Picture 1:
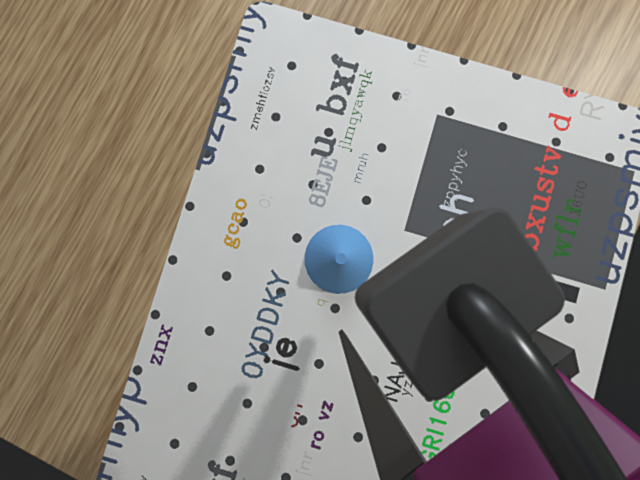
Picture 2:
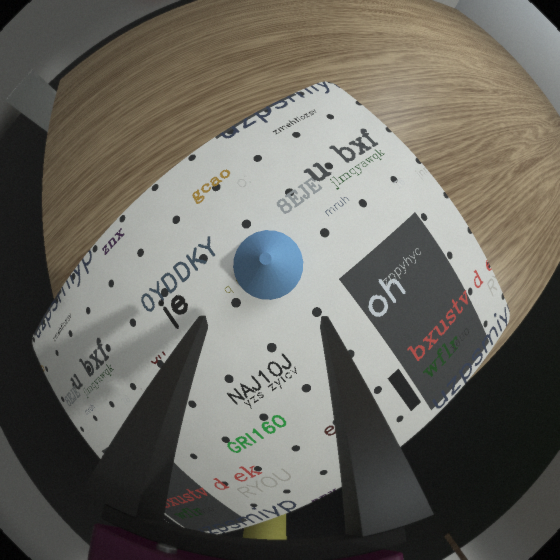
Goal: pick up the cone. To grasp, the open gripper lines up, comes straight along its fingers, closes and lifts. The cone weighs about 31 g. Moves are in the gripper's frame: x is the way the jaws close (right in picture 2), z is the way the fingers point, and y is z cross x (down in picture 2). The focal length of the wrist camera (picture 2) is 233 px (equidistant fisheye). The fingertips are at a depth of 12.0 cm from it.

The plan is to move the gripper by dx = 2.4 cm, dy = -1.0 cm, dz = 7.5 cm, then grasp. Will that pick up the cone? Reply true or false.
false

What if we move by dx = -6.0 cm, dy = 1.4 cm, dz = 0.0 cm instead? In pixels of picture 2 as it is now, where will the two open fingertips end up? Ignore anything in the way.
[128, 332] and [213, 338]

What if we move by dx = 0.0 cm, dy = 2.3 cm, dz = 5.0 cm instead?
[228, 299] and [308, 299]

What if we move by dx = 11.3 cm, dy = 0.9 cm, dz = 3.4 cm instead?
[383, 295] and [447, 293]

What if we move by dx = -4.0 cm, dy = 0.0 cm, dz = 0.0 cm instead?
[146, 317] and [245, 321]
